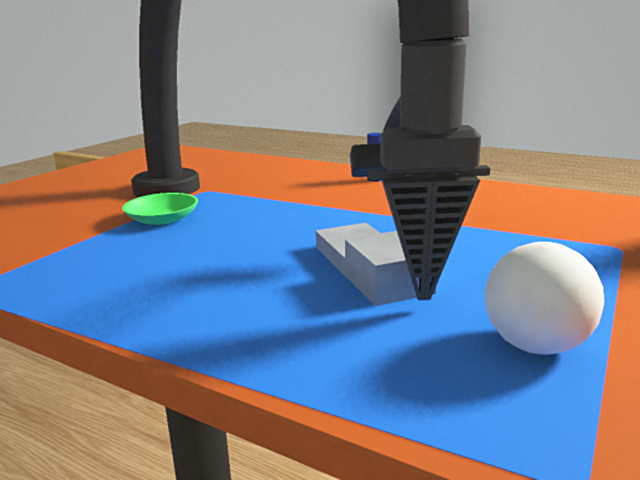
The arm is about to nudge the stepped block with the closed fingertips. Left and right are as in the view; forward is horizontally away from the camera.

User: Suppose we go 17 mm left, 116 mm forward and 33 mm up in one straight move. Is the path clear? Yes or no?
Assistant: No
